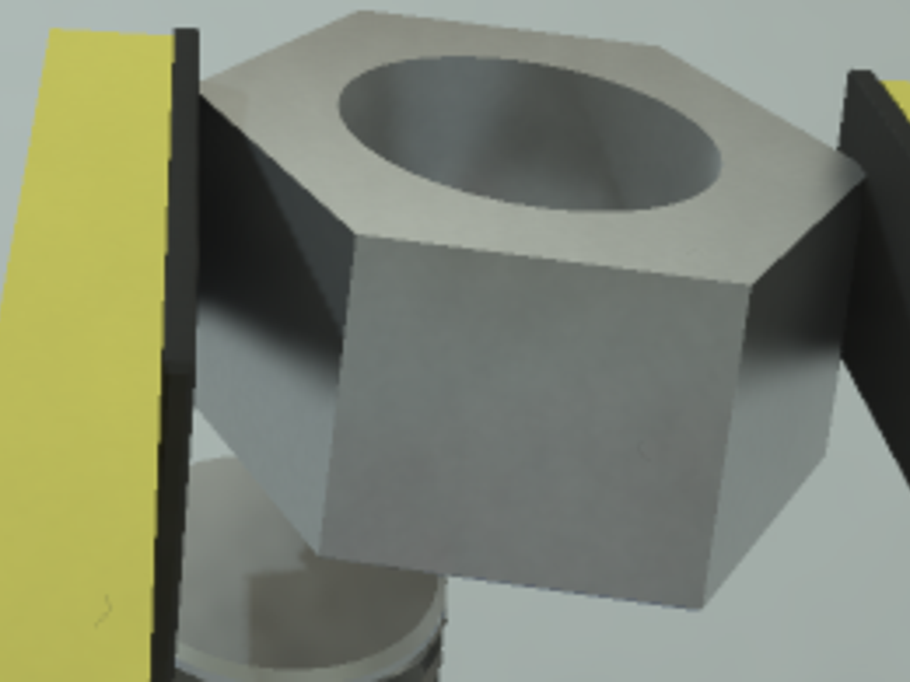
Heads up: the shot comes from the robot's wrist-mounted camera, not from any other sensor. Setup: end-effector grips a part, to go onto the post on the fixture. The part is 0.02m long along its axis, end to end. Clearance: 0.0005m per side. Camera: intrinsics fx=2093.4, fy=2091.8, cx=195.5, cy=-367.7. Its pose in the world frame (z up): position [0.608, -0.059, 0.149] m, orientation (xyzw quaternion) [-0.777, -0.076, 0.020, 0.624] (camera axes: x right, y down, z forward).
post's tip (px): [274, 554]
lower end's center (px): [489, 414]
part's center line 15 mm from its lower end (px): [517, 204]
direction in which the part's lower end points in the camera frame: [-0.10, 0.98, 0.16]
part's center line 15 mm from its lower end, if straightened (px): [511, 210]
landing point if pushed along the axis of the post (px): [477, 533]
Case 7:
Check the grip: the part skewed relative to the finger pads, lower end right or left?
left
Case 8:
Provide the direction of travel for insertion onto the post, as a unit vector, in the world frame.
[0.00, 0.00, -1.00]
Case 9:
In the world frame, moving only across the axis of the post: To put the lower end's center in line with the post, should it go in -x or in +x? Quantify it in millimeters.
13.3 mm -x
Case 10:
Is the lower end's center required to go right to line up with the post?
no
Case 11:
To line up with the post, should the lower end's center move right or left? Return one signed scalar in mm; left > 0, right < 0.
13.3
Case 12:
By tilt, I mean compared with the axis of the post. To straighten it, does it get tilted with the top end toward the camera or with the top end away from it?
Top toward
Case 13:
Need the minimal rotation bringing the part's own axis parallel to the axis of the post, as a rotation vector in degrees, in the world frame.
[4, -1, 0]
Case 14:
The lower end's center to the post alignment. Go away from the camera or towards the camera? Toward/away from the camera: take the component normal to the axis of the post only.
towards
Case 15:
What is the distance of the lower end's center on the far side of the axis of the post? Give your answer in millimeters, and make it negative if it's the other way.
5.3
